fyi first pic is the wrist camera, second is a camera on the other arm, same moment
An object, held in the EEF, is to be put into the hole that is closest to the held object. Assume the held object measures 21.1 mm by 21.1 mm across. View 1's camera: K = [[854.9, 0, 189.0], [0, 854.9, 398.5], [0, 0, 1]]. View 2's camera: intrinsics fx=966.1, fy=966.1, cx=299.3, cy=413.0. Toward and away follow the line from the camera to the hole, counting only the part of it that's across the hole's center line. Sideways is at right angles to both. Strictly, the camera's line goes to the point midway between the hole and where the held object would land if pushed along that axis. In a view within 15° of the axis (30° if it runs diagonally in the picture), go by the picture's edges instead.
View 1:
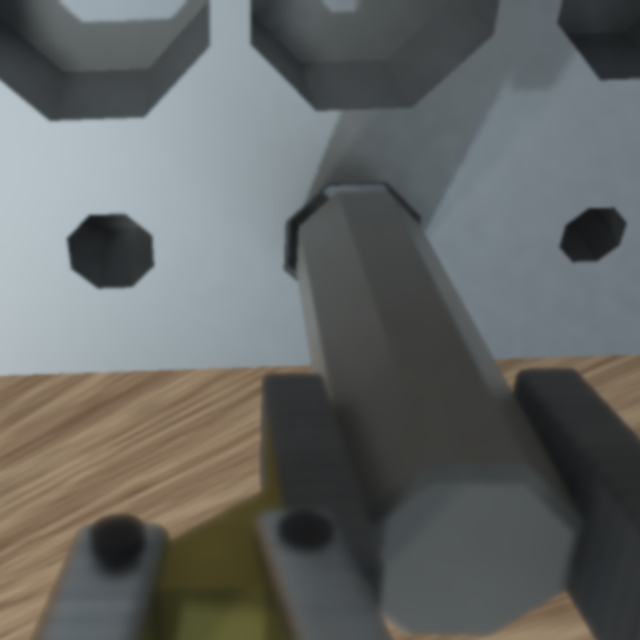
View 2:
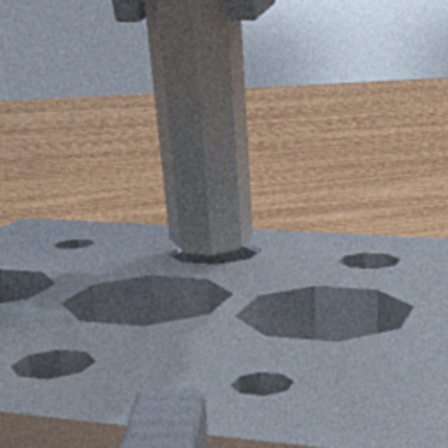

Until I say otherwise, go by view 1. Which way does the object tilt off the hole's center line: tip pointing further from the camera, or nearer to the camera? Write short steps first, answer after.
If it were straight, the object would be seen about 32° from end-on
It's seen about 22° from end-on
Its tail end leans 32 - 22 = 10° nearer to the camera, so its tip points further from the camera
=> Further
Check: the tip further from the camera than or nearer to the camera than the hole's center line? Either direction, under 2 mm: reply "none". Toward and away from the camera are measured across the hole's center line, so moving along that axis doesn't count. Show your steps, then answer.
View 1: tip at [357, 248], hole at [351, 243]
View 2: tip at [211, 240], hole at [215, 252]
Let g be the gap along the axis, d the offset away from view 1's camera, and s the offset to the right in view 1
s ≈ 0.8 mm
In view 1 it looks 1.1 mm out along the axis: 0.53 g + 0.85 d = 1.1
In view 2 it looks 3.1 mm out along the axis: 0.97 g + 0.25 d + 0.01 s = 3.1
Solving: g = 3.4 mm, d = -0.8 mm
=> none
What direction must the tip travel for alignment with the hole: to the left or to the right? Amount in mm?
Left, 0.8 mm
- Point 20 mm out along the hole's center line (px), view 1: [369, 305]
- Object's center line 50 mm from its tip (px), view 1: [404, 389]
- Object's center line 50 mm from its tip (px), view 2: [196, 51]
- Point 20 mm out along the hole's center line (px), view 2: [210, 178]
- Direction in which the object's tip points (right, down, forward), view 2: [0.02, 0.83, 0.56]
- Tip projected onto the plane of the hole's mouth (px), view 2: [212, 253]
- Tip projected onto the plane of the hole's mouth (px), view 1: [353, 238]
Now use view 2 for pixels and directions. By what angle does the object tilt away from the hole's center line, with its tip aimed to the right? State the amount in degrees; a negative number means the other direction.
1
